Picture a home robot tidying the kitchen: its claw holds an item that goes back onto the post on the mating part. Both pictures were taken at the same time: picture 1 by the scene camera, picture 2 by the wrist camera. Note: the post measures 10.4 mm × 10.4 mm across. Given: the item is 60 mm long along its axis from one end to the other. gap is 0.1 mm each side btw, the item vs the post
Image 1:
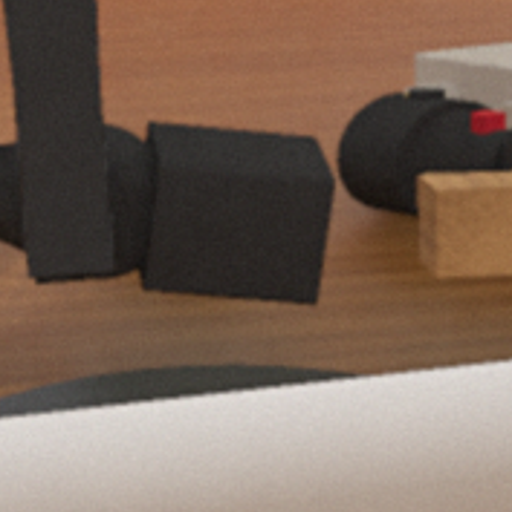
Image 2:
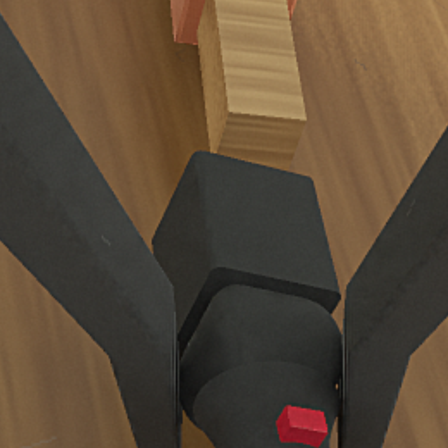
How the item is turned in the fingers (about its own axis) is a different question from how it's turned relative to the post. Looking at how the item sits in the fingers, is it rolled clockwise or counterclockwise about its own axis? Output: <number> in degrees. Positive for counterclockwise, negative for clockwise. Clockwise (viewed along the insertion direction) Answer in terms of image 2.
-23
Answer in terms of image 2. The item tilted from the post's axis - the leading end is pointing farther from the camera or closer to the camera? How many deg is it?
7 degrees farther
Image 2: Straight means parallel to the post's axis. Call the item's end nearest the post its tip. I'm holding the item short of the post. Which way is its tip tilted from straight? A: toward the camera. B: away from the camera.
B
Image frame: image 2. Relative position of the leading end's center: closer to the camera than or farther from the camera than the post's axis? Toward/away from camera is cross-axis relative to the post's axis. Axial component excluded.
closer
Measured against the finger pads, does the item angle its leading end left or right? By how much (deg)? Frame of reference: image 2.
8 degrees left
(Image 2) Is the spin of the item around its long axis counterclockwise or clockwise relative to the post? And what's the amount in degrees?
10 degrees clockwise
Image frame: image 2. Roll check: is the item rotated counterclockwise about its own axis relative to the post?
no
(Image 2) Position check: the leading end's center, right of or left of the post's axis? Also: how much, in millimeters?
4.6 mm left
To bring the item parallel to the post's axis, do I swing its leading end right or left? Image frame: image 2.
right
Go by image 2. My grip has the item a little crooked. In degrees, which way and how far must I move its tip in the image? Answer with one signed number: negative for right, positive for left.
-2°
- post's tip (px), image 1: (427, 225)
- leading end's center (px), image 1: (317, 220)
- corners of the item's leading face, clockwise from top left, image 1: (316, 133), (337, 179), (317, 309), (298, 258)
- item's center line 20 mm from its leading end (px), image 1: (151, 205)
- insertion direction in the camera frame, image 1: [1.00, -0.02, 0.09]
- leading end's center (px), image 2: (231, 210)
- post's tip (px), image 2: (258, 144)
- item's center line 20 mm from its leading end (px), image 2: (252, 323)
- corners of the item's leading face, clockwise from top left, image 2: (194, 146), (316, 176), (265, 269), (148, 243)
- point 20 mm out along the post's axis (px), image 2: (275, 261)
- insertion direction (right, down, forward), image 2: [-0.10, -0.82, 0.56]
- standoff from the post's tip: 12.4 mm
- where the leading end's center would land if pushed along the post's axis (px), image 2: (222, 139)
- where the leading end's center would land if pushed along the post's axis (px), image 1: (419, 216)
